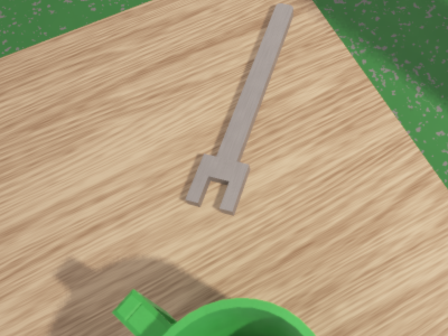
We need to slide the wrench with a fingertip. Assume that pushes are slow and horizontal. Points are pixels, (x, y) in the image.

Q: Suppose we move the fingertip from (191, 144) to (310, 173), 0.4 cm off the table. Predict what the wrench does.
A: It slides, and turns counterclockwise by about 40° (seen from above).

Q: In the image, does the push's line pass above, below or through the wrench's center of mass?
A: Below it

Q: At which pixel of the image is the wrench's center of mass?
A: (248, 105)

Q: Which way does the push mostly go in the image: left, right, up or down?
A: right
